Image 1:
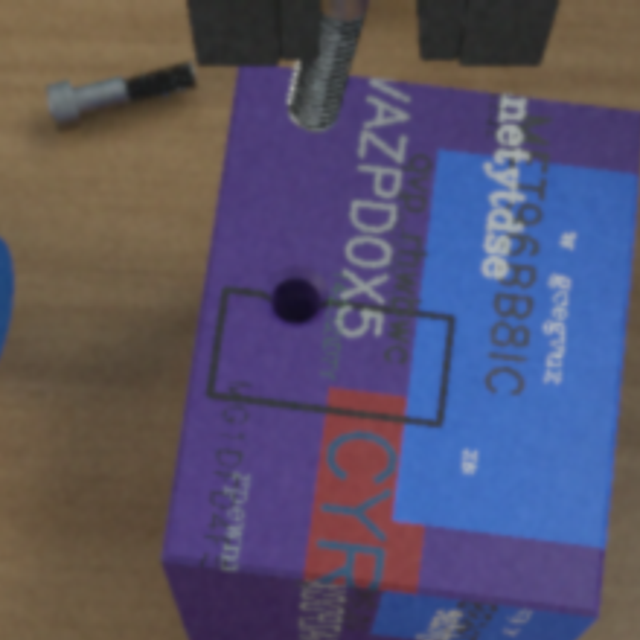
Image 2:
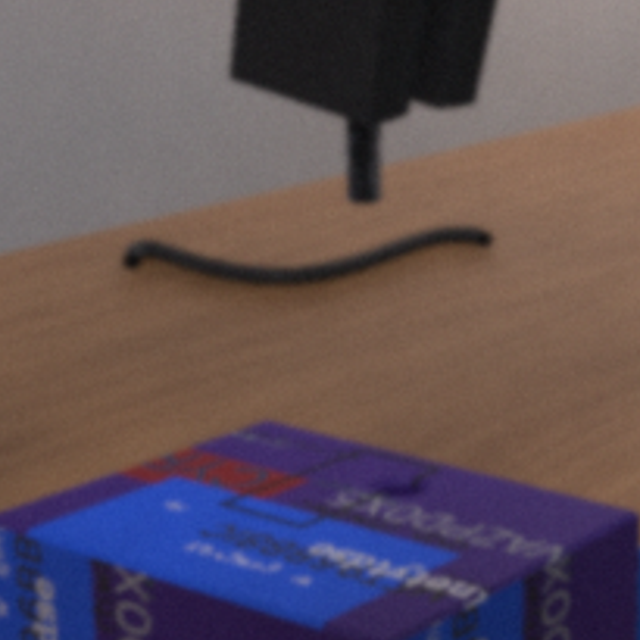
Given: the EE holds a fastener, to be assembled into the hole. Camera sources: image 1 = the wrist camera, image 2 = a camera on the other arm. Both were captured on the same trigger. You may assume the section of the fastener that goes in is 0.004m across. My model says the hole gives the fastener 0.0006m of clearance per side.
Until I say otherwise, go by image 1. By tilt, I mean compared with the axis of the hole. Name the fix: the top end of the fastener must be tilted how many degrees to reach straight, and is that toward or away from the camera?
6 degrees toward the camera

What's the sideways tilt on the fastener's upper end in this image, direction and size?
Right, 9°

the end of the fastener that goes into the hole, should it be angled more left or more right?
right

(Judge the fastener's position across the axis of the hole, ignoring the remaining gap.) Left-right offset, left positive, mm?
-1.1 mm

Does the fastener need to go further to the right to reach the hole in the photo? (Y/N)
N

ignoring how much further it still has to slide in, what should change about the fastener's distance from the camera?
make it farther

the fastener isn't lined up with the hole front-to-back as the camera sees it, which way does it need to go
back, away from the camera
